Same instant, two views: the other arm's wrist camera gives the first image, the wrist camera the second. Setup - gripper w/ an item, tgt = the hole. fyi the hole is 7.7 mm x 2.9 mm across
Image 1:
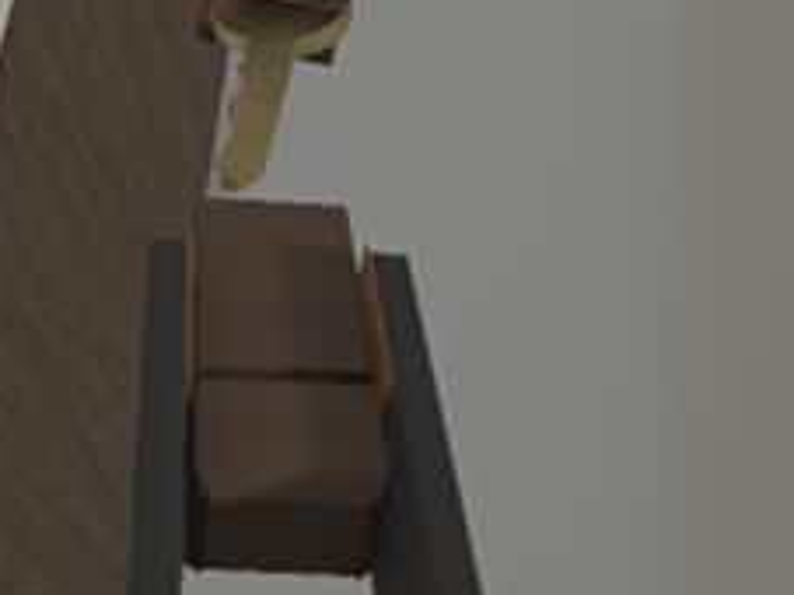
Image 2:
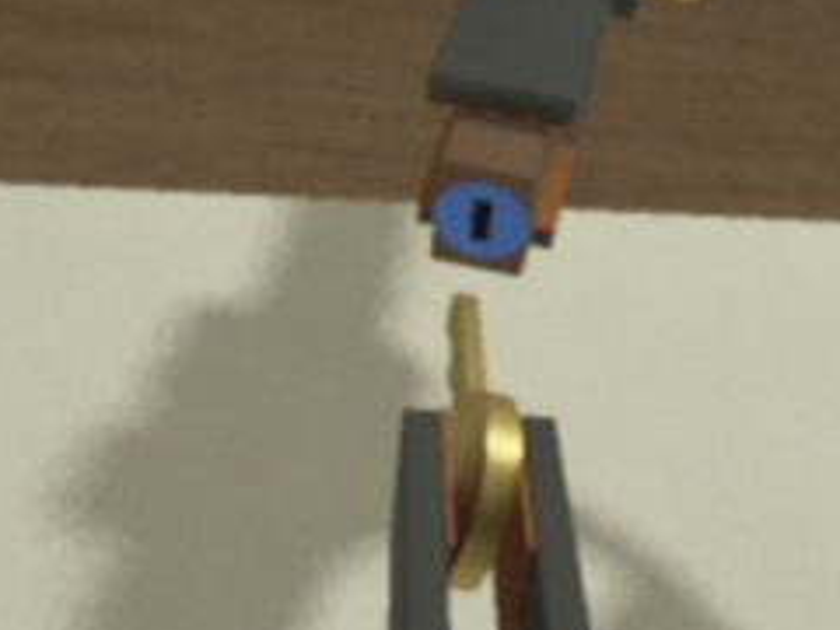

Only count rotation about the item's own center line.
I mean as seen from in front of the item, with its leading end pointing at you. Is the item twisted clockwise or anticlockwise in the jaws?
anticlockwise

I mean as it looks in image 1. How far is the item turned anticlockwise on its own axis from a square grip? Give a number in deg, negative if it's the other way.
12.4

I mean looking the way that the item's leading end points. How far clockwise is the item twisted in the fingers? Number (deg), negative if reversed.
12.4
